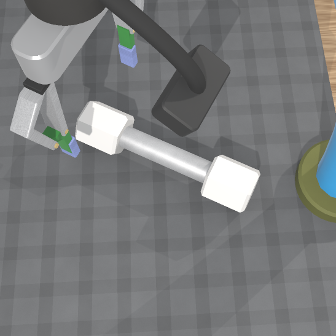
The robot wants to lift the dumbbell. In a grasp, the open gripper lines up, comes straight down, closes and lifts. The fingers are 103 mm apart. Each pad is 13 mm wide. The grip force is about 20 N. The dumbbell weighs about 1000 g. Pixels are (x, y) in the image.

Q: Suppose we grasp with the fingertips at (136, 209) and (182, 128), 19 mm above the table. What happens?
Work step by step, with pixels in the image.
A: Way in: clear.
The fingers overlap it by 15 mm from their tips.
Width at the pads: 24 mm
Once gripped, the pads press on it head-on.
Weight: about 1000 g
Center of mass: (166, 154), 1 mm horizontally from the middle of where it's gripped
The pads can hold that.
Answer: It's held firmly, and lifts cleanly.
